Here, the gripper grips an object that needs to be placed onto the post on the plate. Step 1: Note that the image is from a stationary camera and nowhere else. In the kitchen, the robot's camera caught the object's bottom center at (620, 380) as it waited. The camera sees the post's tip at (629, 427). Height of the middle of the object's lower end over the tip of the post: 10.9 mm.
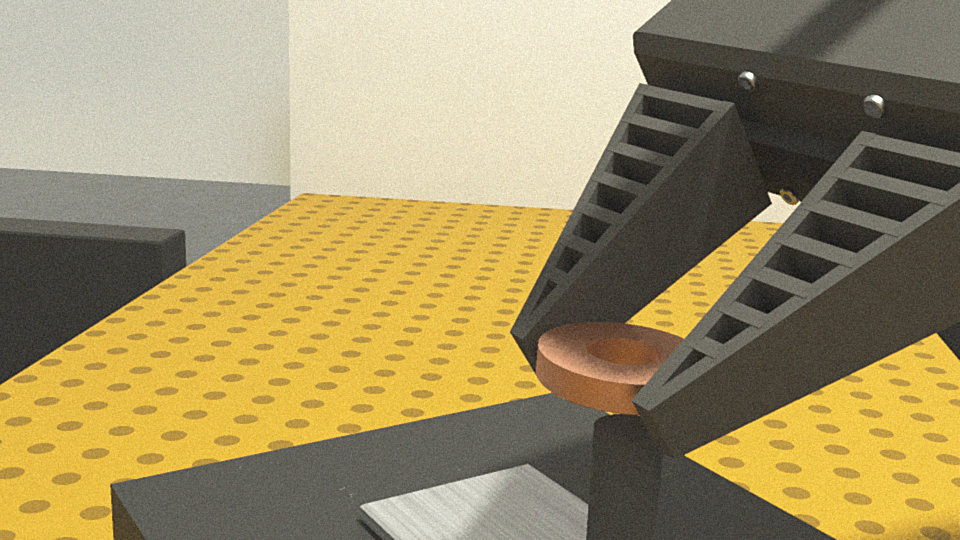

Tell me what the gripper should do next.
Tilt the object's top 2° left, pivoting on its bottom. Shift the object 3 mm right and 2 mm away from the camera. Then push it straight on.
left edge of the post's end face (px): (593, 424)
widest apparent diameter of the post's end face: 71 px
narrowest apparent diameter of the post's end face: 28 px
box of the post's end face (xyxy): [593, 413, 665, 442]
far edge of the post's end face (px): (630, 414)
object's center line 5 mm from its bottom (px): (622, 357)
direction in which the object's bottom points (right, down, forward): [-0.07, 0.95, 0.29]
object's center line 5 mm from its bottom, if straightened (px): (621, 357)
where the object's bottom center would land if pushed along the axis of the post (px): (616, 429)
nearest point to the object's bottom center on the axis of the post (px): (633, 378)
